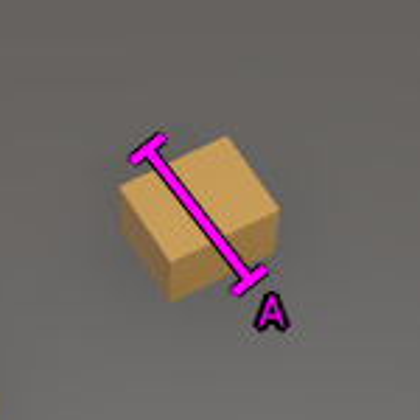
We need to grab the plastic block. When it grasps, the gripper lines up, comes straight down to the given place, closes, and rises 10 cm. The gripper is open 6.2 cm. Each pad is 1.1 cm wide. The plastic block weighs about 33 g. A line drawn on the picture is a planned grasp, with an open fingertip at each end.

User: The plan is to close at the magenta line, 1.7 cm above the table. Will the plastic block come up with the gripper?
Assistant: Yes
